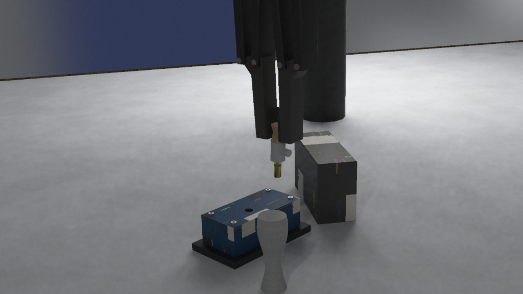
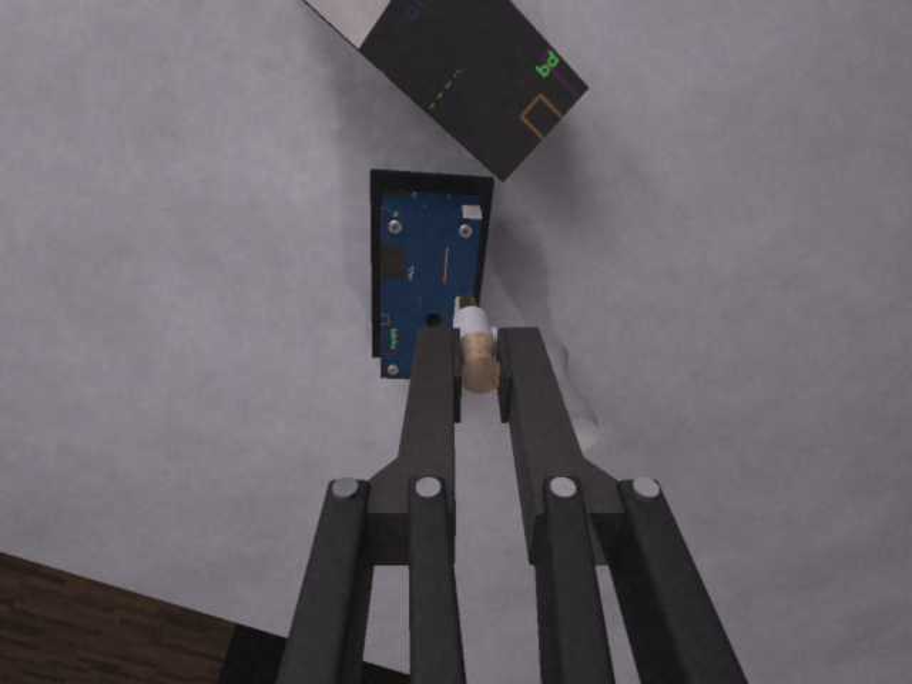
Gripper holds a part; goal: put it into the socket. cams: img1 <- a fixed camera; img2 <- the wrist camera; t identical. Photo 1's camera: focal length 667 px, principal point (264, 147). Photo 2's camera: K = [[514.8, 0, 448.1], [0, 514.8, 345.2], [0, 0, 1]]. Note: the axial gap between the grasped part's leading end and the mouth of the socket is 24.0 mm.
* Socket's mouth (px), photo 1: (248, 210)
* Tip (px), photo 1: (277, 176)
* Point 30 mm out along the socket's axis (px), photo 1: (247, 174)
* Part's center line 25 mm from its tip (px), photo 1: (278, 146)
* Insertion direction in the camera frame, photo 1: [0.02, 0.95, 0.31]
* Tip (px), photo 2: (466, 301)
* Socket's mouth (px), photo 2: (433, 320)
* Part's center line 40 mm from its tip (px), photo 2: (480, 370)
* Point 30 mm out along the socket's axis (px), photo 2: (433, 364)
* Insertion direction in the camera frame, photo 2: [-0.02, -0.56, 0.83]
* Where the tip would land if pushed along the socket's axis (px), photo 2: (463, 270)
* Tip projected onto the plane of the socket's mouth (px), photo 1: (277, 204)
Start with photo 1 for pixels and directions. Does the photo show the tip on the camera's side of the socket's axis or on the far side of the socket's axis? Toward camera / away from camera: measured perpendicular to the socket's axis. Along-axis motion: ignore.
Far side
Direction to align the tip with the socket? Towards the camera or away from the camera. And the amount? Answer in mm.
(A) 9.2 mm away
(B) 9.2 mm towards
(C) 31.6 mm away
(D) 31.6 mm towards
B
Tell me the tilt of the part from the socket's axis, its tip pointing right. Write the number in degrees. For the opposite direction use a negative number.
-2.3
